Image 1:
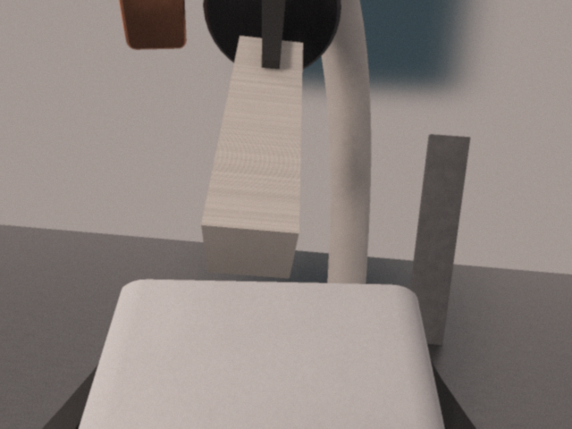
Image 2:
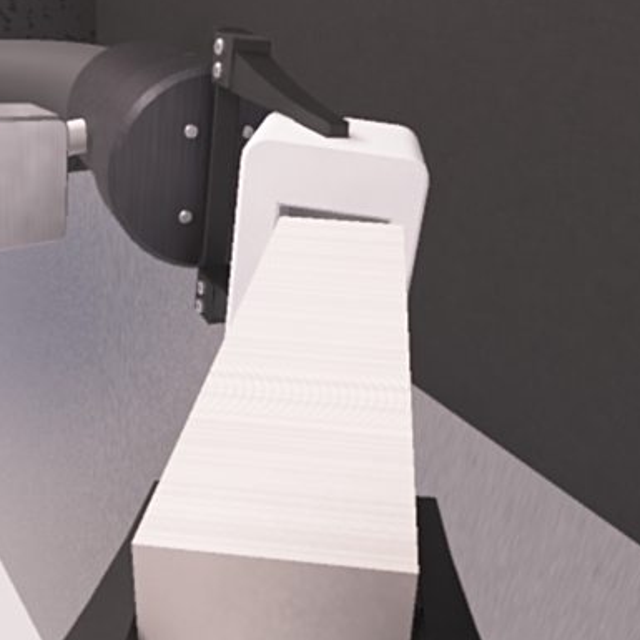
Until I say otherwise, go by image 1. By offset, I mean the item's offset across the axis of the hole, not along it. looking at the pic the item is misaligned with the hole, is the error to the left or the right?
to the left
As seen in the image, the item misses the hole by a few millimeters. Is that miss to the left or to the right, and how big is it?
To the left, 7.2 mm
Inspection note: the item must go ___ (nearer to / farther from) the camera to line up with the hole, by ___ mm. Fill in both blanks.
Nearer to, 3.7 mm
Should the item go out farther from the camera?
No
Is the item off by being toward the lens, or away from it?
Away from the lens, 3.7 mm.
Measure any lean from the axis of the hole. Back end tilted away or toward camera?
toward
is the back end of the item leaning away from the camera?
no
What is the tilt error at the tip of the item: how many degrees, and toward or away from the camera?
2° away from the camera
